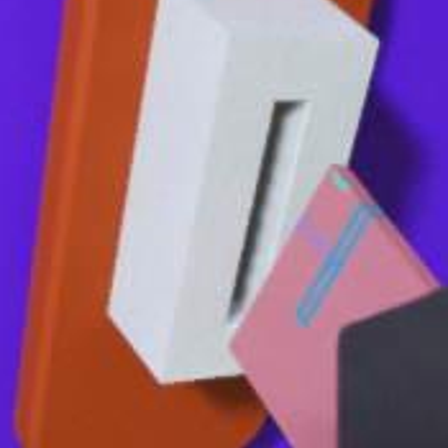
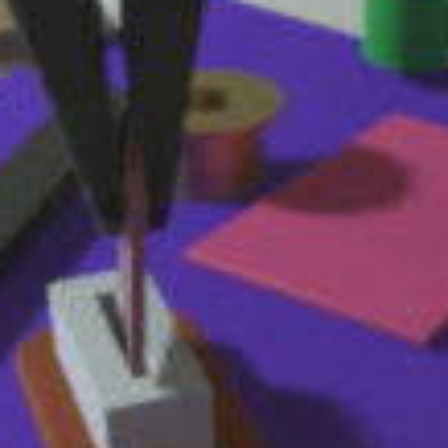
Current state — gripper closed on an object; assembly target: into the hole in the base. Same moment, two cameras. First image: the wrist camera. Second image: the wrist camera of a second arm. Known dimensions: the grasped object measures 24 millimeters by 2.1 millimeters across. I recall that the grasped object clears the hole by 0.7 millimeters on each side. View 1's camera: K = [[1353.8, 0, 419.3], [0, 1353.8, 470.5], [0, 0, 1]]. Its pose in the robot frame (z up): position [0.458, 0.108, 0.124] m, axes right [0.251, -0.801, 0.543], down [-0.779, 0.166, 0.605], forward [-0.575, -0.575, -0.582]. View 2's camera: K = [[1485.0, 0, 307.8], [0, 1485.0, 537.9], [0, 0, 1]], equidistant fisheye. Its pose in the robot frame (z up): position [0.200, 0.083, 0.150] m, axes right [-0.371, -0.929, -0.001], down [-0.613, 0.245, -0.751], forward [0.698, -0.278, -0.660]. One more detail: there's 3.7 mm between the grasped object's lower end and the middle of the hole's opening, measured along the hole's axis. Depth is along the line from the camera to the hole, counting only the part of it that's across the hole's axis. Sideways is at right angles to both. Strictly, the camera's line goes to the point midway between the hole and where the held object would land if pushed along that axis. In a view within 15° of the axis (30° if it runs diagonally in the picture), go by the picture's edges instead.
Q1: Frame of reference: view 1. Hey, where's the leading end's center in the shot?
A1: (283, 259)

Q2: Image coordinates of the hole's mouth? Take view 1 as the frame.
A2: (265, 219)

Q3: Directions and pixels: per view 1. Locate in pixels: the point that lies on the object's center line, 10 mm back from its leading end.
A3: (331, 325)

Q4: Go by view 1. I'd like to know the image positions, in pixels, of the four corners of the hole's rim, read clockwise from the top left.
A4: (276, 102), (308, 102), (255, 323), (226, 326)

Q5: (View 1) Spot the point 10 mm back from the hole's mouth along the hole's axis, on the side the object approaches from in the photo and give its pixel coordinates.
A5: (314, 270)

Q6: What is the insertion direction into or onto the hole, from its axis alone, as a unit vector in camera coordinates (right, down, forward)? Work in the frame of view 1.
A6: [-0.54, -0.60, 0.58]

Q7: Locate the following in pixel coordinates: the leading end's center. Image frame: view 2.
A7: (131, 320)

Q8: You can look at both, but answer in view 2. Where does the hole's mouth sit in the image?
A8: (124, 332)

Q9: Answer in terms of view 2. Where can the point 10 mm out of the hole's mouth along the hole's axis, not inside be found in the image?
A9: (120, 279)

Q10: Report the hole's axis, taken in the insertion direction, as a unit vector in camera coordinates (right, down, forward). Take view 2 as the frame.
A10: [0.00, 0.75, 0.66]

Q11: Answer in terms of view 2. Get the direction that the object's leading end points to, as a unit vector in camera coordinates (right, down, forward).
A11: [-0.08, 0.64, 0.76]

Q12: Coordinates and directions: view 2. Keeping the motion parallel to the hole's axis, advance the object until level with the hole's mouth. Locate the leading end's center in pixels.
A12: (132, 339)

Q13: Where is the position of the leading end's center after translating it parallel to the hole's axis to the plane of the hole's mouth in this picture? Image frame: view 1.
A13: (266, 240)

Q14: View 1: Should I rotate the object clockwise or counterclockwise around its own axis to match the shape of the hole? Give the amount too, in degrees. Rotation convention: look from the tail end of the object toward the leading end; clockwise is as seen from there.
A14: 10° counterclockwise

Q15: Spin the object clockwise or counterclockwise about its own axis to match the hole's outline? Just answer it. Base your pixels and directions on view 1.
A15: Counterclockwise

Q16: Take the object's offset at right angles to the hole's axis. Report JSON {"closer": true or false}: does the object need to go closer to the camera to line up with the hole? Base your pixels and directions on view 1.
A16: {"closer": true}

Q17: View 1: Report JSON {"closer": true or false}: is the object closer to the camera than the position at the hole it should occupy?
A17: {"closer": false}

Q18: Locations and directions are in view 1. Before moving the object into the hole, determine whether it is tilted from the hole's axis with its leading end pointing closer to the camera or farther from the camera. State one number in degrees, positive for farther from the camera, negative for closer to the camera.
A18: -8

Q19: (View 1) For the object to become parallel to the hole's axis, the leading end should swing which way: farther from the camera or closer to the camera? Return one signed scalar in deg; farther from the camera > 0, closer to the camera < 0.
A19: +8

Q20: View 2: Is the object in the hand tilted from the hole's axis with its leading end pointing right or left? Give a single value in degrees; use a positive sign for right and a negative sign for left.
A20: -4
